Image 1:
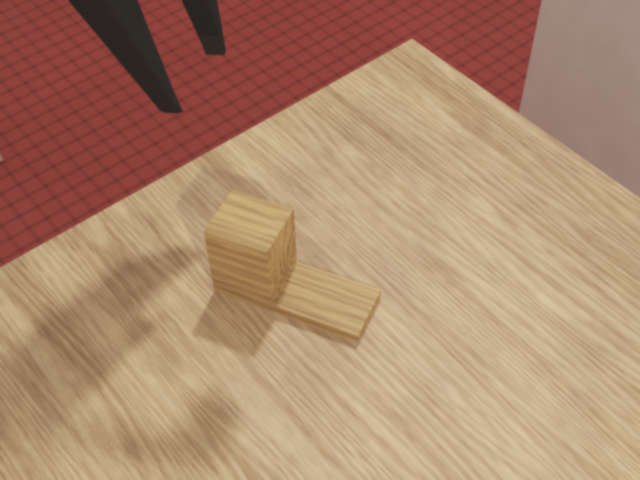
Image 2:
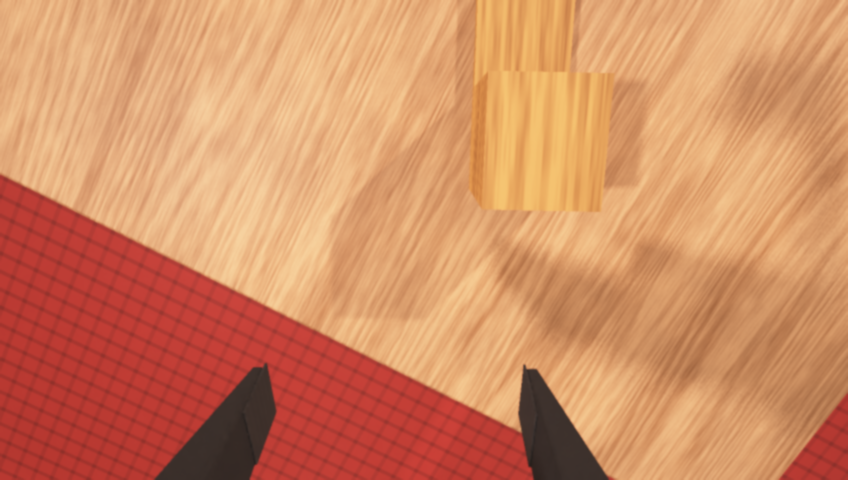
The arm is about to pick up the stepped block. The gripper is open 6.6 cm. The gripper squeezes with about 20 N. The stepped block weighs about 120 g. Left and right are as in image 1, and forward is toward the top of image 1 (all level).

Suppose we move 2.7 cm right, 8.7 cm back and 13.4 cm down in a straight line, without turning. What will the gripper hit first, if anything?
The stepped block
